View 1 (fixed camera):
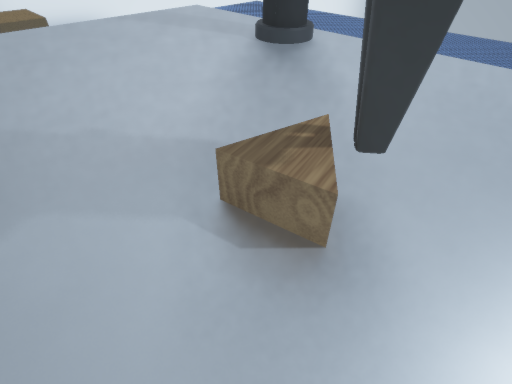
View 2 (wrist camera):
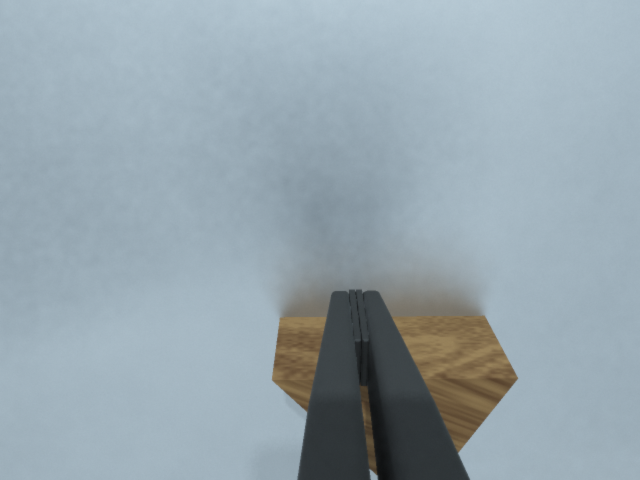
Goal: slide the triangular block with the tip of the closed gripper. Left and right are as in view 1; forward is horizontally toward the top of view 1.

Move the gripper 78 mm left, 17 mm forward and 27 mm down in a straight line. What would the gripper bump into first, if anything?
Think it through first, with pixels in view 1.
Path of the gripper's tip: (368, 147) to (234, 169)
Height above the table: 29 mm to 2 mm
After 15 mm, a finger hits the triangular block at (330, 139).
Answer: The triangular block
